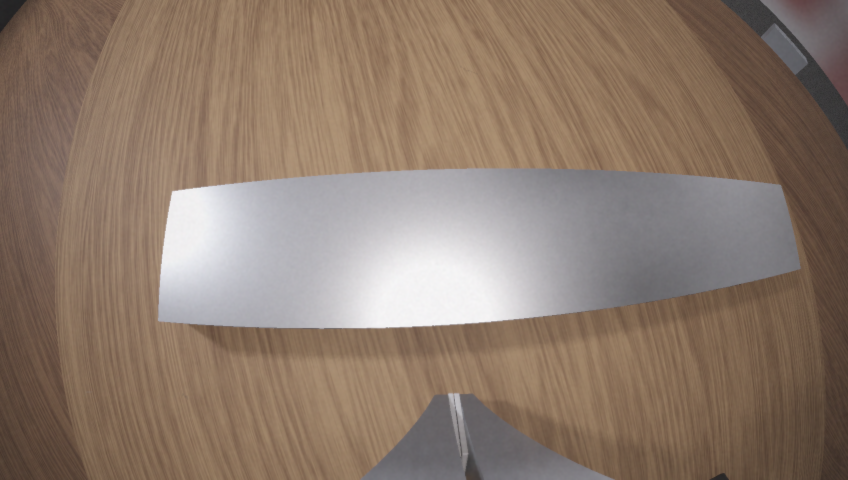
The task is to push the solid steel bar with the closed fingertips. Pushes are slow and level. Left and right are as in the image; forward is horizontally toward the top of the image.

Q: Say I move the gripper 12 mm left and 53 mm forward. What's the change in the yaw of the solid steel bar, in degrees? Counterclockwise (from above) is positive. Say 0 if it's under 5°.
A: -15

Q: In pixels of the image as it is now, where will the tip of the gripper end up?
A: [411, 218]

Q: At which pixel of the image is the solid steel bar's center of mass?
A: [577, 242]

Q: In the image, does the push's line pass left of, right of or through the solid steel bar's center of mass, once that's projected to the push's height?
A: Left of it
